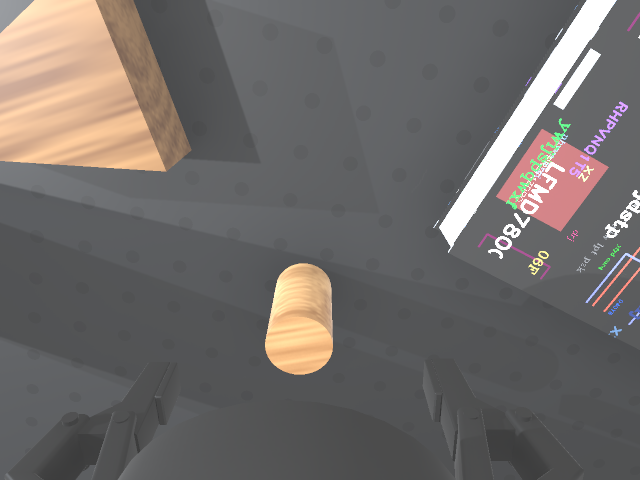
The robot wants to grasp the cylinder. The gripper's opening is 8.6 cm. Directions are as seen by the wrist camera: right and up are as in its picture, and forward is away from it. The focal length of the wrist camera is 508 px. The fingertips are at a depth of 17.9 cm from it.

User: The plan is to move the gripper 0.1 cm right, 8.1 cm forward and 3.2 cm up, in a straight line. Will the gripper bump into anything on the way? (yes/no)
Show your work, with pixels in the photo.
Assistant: Path of the gripper's tip: [301, 374] to [308, 269]
Height above the table: 8.1 cm to -0.6 cm
After 8.3 cm, a finger hits the table at [217, 265].
Answer: yes
